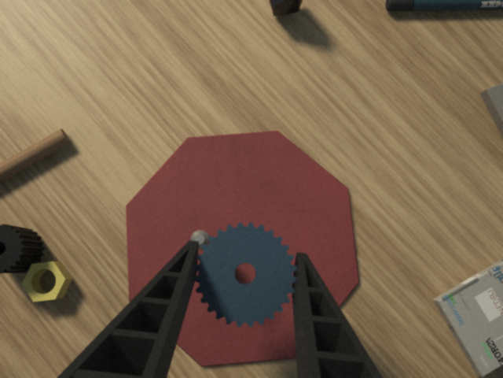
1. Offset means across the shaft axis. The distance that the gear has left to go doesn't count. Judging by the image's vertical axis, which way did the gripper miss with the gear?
Down
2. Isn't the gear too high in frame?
No
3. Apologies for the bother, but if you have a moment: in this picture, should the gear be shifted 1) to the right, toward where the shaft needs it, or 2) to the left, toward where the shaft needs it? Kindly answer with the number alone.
2
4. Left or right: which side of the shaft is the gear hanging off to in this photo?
right
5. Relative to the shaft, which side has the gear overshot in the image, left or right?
Right
